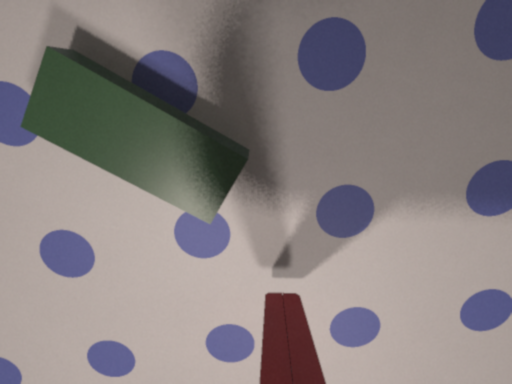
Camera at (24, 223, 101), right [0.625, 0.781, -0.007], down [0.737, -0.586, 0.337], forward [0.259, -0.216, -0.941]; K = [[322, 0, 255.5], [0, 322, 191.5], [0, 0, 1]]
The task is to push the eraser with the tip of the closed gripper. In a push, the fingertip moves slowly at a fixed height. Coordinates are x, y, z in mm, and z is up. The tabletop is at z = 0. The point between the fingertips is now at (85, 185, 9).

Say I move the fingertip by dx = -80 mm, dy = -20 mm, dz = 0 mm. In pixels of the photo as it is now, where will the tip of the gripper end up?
(59, 153)

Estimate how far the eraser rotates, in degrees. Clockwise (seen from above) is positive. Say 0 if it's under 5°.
0
